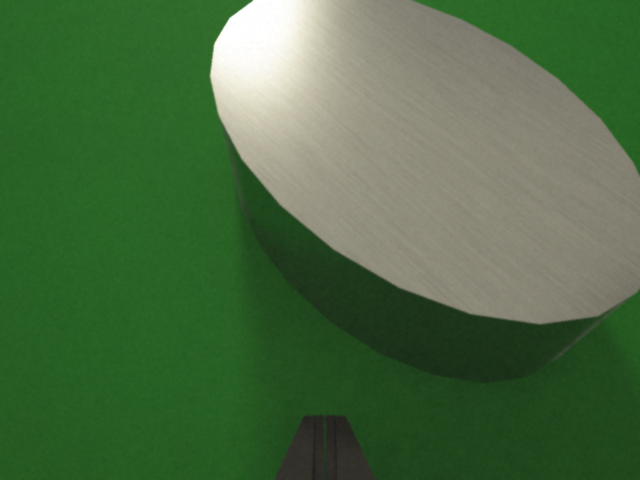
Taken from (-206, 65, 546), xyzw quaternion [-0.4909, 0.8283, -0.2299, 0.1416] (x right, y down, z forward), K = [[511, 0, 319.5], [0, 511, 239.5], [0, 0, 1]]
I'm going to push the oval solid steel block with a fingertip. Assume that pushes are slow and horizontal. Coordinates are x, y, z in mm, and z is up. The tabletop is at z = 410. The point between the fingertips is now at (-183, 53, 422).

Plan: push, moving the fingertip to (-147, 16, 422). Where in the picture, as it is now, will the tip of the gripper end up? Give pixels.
(376, 239)

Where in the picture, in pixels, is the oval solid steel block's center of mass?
(398, 169)

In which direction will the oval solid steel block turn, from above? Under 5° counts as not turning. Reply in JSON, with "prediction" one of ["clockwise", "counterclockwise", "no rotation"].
{"prediction": "no rotation"}

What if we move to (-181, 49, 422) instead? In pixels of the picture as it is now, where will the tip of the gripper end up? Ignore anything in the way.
(333, 403)

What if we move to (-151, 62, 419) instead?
(238, 329)

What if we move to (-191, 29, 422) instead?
(430, 401)

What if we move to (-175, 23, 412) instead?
(409, 347)

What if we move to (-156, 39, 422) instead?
(322, 302)
